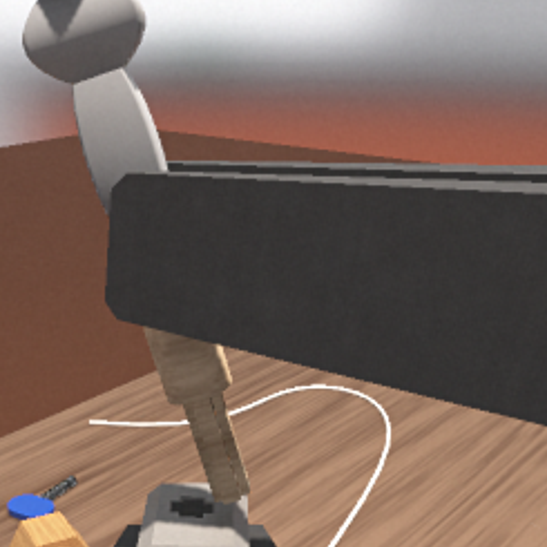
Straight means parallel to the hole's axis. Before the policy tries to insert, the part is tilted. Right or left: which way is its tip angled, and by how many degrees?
Right, 17.0 degrees

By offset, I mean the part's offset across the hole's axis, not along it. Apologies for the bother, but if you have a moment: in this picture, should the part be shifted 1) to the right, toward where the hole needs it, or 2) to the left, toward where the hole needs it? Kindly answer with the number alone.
2

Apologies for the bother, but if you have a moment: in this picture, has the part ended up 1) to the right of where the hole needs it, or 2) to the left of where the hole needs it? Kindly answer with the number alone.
1

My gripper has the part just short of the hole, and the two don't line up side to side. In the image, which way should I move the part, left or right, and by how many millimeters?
Left, 6 mm
